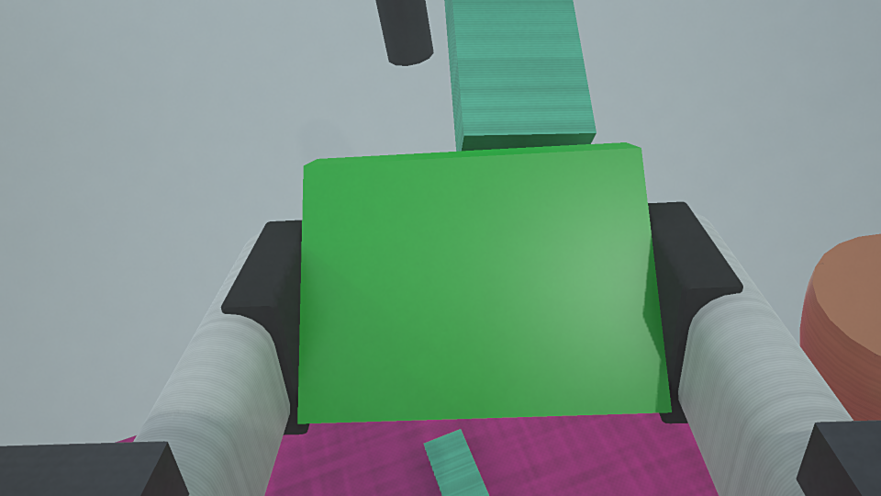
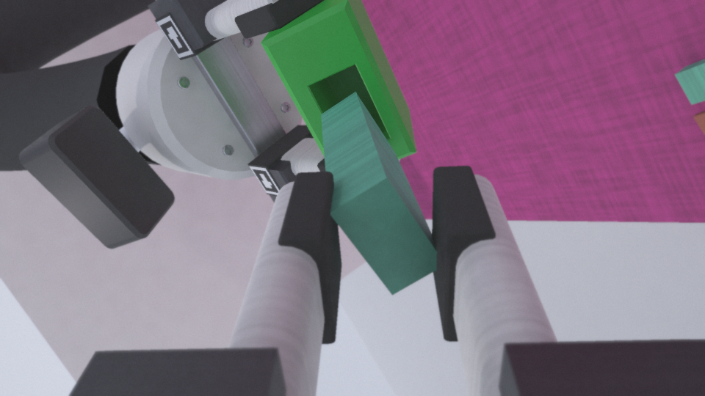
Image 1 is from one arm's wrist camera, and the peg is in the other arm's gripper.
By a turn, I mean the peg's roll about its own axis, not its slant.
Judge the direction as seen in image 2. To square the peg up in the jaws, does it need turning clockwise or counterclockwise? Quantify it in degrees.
29 degrees clockwise
